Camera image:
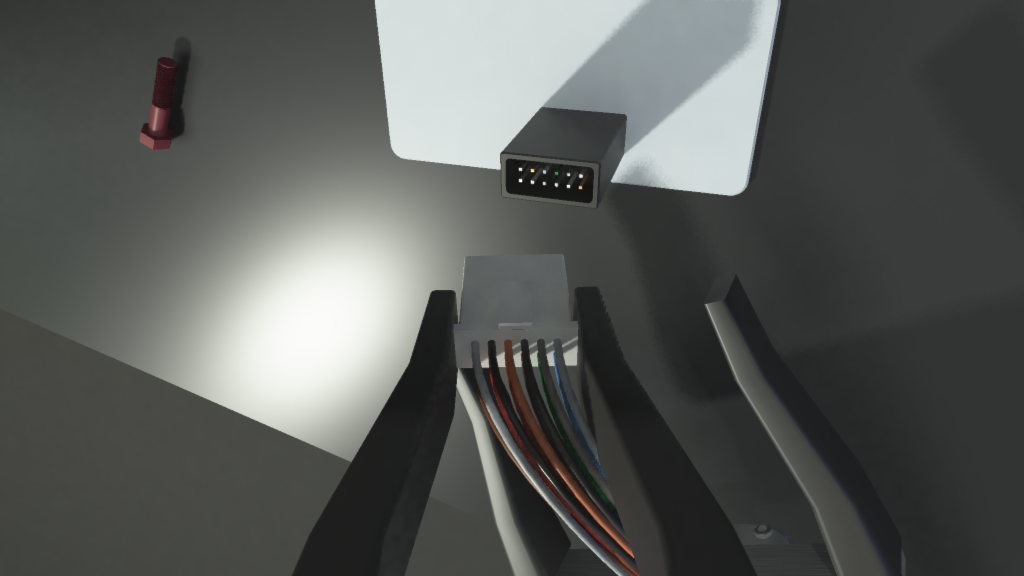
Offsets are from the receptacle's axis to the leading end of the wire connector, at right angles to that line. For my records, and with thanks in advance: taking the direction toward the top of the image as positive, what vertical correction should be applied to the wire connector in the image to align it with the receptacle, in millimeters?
+8.9 mm

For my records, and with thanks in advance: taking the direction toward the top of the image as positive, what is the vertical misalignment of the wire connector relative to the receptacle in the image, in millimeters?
-8.9 mm

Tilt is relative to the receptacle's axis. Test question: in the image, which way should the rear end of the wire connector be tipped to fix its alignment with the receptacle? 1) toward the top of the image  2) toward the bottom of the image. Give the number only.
1

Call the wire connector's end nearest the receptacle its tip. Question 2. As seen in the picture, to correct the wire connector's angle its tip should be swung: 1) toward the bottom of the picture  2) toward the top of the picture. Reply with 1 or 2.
1

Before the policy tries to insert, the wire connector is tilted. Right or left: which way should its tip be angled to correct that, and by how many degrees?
Right, 18 degrees

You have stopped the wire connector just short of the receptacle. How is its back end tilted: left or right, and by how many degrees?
Right, 18°
